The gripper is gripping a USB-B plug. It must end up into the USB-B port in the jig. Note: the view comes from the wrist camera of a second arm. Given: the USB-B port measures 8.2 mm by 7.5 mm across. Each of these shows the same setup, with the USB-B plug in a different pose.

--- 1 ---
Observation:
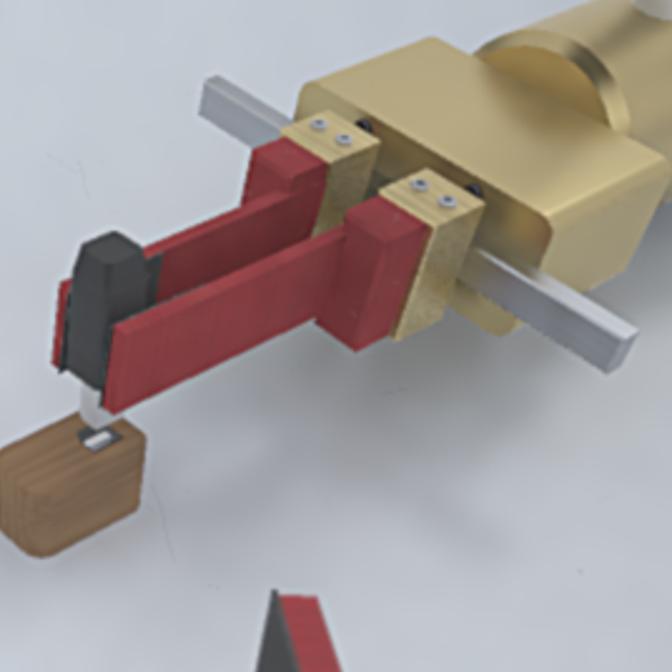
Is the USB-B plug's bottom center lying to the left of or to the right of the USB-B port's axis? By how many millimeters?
0.0 mm

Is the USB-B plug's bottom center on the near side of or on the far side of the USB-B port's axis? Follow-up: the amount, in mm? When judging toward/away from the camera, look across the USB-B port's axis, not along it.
0.0 mm

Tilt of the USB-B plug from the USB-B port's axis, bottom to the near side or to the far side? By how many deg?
0°

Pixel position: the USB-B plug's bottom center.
(99, 415)

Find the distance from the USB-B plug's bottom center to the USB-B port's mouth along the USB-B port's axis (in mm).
5.7 mm

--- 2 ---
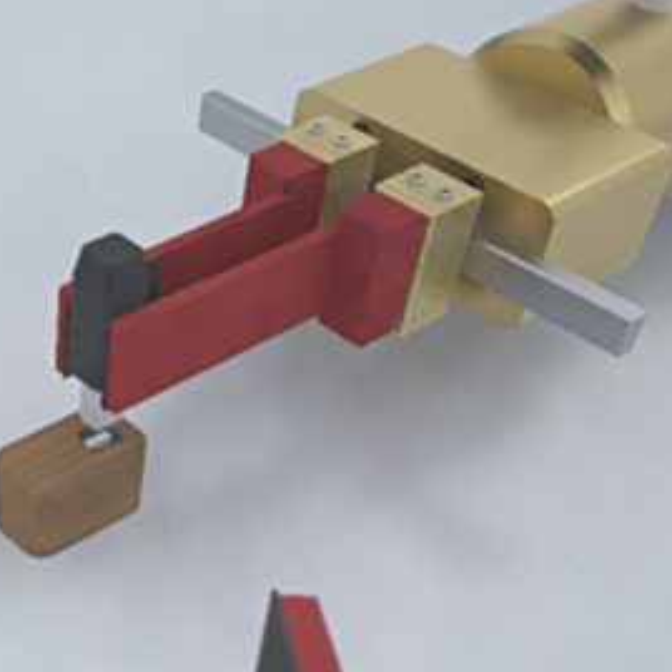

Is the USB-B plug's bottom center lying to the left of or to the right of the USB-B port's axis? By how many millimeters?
0.0 mm

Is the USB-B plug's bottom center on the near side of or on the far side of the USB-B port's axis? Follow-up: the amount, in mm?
0.0 mm

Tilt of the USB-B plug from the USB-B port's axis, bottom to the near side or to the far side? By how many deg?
0°

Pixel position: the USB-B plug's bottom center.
(99, 417)

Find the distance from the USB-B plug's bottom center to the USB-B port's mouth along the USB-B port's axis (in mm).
5.4 mm

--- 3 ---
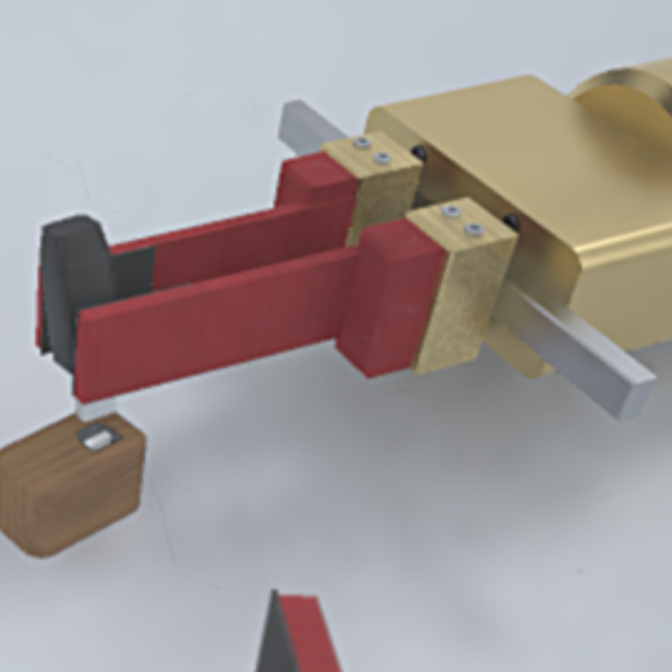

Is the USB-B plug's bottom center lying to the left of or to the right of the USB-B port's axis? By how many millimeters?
left, 1.2 mm

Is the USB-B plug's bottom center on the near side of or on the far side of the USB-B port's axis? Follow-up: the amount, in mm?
near side, 1.0 mm

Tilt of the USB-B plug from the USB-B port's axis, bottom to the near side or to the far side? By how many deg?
near side, 11°

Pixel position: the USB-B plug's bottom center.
(94, 411)

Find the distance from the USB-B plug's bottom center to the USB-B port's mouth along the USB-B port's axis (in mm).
7.6 mm

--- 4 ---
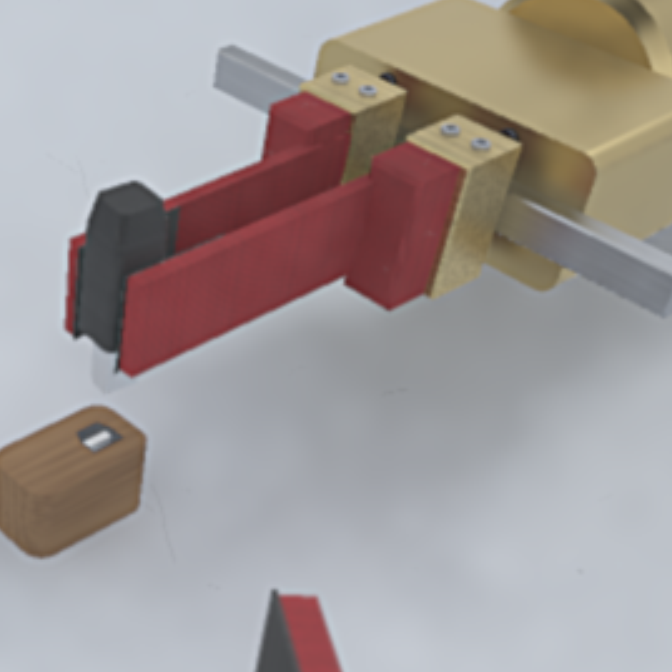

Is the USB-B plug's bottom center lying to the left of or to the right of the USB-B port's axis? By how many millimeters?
right, 1.9 mm

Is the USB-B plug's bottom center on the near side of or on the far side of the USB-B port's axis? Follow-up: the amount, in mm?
near side, 7.2 mm

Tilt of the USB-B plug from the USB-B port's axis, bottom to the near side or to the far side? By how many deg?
far side, 1°

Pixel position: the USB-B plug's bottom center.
(110, 380)

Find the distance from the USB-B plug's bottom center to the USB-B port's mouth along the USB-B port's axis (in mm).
20.7 mm

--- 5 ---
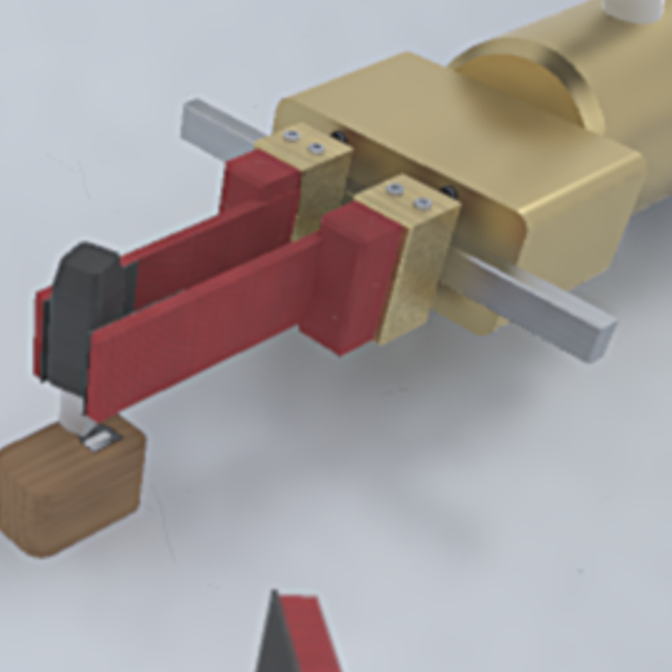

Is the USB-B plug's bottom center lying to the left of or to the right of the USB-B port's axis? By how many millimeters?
left, 4.4 mm

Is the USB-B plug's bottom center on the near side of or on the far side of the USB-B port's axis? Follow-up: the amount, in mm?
far side, 2.0 mm

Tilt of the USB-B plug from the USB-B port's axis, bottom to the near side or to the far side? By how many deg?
0°

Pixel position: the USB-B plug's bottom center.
(79, 422)

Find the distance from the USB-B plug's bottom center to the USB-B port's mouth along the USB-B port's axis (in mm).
2.0 mm
